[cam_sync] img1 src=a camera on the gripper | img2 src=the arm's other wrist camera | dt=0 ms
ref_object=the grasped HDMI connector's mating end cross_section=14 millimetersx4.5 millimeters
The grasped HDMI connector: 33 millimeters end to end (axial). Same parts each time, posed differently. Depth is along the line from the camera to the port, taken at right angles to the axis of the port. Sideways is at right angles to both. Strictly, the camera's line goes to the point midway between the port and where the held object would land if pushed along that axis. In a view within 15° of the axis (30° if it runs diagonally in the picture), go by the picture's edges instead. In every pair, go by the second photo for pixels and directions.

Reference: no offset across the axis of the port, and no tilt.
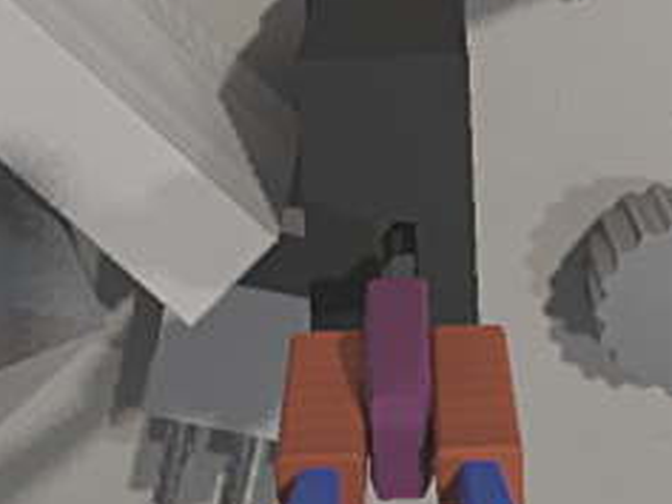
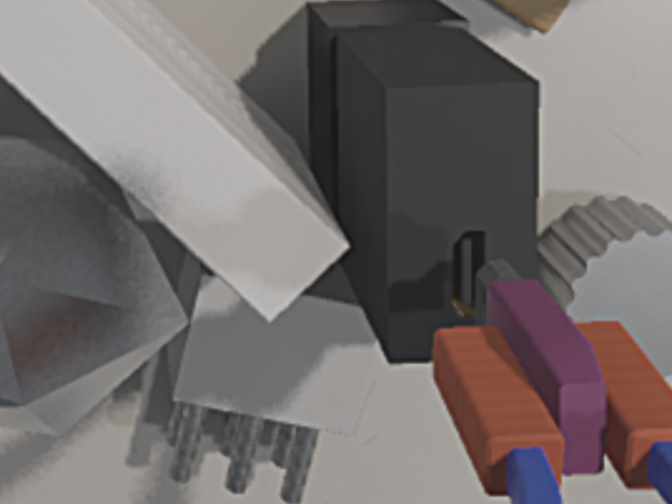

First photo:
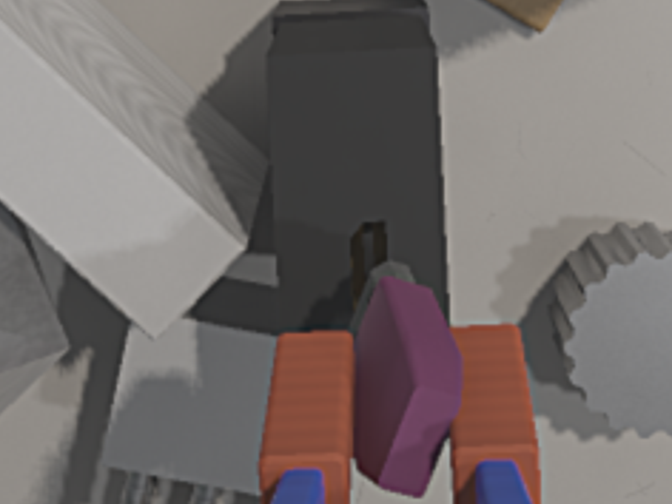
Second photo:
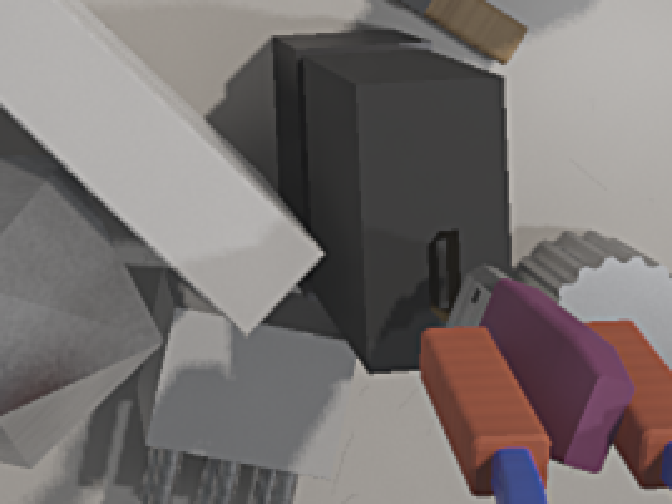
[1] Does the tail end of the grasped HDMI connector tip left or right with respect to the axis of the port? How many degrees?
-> Right, 8°
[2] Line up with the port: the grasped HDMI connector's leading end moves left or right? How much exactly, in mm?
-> 0 mm
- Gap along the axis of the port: 9 mm
